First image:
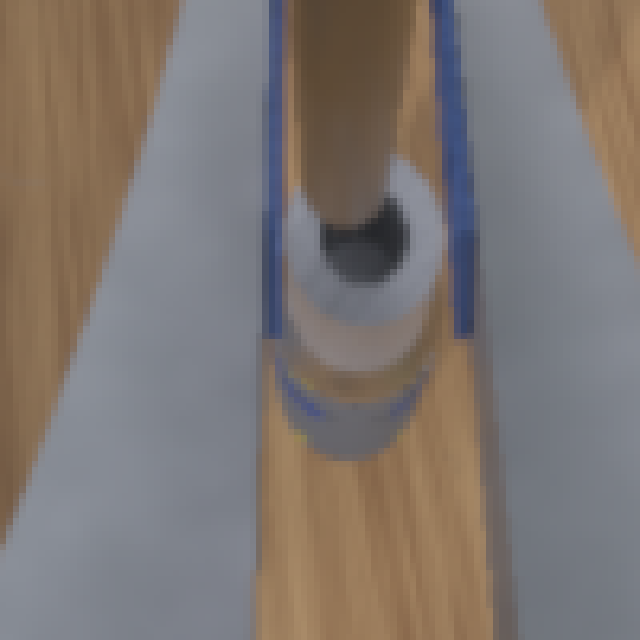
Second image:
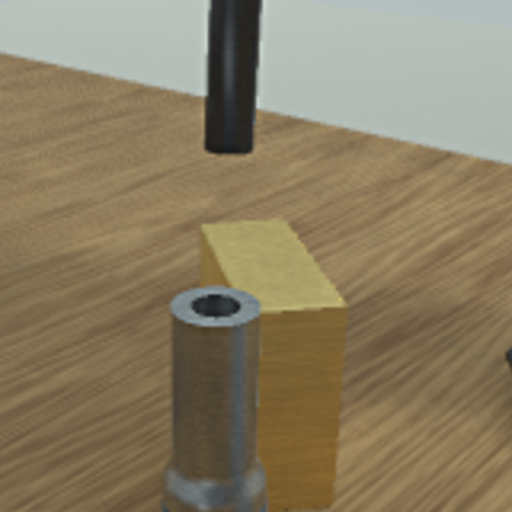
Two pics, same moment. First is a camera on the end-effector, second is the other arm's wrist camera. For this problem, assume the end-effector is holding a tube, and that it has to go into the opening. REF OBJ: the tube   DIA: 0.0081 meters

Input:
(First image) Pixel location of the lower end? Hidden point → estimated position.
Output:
[344, 175]

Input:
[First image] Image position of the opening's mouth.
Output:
[364, 234]

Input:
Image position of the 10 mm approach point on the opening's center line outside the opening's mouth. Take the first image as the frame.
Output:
[366, 215]

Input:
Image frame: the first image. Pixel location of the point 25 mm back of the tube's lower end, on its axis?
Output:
[347, 120]

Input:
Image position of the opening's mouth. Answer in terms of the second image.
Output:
[215, 305]

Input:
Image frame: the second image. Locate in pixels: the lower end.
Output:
[228, 148]

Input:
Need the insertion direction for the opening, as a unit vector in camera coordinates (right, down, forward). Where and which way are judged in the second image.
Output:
[0.00, 0.92, 0.40]

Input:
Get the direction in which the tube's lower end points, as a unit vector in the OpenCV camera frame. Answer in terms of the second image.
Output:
[-0.03, 0.92, 0.38]

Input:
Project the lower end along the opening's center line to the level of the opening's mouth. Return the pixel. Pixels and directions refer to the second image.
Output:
[226, 310]

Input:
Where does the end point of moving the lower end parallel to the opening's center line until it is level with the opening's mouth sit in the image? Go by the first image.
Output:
[340, 238]

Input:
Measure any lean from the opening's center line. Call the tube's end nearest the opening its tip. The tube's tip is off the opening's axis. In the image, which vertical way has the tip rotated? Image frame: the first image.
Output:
Up

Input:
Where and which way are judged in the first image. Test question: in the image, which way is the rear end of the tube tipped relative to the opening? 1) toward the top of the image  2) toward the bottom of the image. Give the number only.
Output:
2

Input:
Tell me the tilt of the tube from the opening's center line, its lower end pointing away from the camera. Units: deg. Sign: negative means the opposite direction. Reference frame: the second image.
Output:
-1

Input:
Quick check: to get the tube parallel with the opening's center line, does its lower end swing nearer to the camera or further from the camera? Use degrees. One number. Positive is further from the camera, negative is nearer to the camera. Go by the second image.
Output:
1

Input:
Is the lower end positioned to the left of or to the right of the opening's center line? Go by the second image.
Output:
Right

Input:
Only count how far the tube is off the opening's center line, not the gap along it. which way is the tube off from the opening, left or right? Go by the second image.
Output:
right
